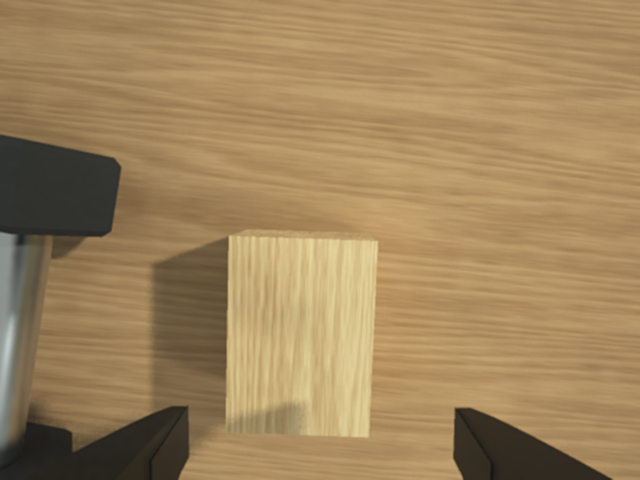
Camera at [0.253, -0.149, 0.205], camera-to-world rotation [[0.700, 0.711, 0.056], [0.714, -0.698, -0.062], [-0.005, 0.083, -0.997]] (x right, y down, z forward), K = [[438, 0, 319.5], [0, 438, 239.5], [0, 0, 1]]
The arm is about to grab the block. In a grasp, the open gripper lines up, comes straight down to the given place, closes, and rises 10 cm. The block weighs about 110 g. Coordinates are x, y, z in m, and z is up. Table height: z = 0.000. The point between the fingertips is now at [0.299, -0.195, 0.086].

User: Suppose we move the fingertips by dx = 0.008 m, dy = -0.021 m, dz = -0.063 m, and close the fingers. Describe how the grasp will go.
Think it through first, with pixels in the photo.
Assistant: Open fingertips: [212, 401] and [386, 402]
Their height above the table: 0.023 m
Way in: clear.
The fingers overlap it by 0.019 m from their tips.
Width at the pads: 0.055 m
Once gripped, the pads press on it head-on.
Weight: about 110 g
Center of mass: [302, 323], 0.035 m horizontally from the middle of where it's gripped
The pads can hold that.
Answer: It's held firmly, and lifts cleanly.

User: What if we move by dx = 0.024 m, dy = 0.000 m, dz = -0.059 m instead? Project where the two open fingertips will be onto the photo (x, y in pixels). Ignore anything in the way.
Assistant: [271, 397] and [450, 398]

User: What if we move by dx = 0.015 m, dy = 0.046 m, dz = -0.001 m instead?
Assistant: [340, 356] and [607, 357]

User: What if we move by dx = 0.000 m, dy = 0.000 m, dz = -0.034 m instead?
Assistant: [217, 383] and [425, 384]
